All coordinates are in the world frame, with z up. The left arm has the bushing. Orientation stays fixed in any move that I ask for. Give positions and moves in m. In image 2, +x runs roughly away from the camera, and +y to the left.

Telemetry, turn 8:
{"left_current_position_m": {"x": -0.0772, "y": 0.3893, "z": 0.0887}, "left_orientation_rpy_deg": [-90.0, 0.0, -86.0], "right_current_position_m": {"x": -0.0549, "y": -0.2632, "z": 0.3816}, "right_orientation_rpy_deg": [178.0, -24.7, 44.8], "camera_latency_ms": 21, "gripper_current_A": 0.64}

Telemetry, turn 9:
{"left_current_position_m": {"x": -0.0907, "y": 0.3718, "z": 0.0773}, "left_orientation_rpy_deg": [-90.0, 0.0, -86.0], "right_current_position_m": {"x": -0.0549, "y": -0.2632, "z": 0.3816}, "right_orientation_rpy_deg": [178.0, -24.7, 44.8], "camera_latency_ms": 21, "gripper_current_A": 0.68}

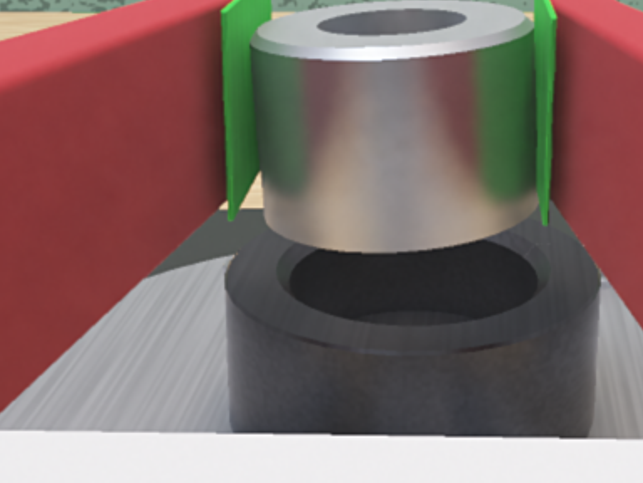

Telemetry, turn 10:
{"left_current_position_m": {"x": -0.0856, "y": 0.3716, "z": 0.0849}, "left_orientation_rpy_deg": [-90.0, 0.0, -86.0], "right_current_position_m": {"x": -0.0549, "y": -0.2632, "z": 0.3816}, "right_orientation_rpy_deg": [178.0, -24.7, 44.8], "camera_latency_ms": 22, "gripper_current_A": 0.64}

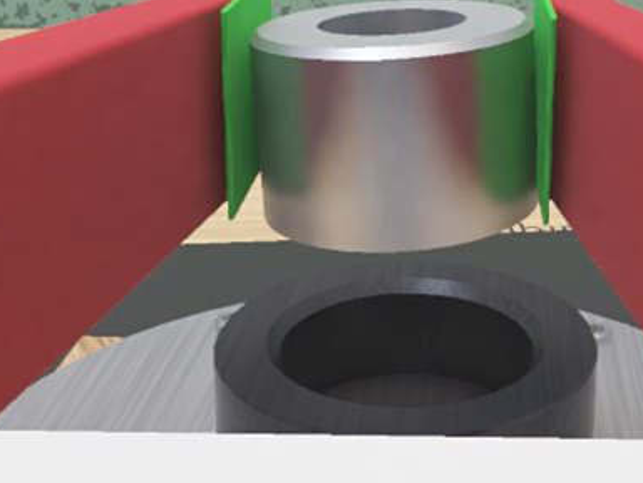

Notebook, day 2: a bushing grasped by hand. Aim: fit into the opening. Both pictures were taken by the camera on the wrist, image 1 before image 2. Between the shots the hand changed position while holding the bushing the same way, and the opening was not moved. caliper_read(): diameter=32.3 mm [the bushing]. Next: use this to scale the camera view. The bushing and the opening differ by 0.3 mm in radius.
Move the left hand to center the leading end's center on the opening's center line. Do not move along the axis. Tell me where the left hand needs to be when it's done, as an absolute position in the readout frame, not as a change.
{"x": -0.0773, "y": 0.3719, "z": 0.0849}
